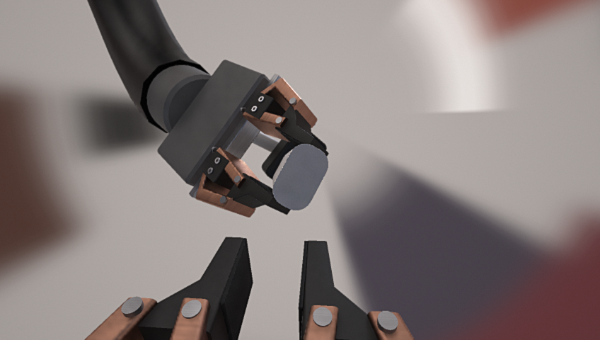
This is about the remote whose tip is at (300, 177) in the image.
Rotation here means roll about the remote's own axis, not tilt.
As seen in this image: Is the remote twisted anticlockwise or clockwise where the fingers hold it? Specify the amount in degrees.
Anticlockwise, 6 degrees

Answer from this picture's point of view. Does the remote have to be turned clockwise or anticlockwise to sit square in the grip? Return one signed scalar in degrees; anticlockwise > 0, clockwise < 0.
-6

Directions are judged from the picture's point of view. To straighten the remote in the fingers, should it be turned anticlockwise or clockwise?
Clockwise
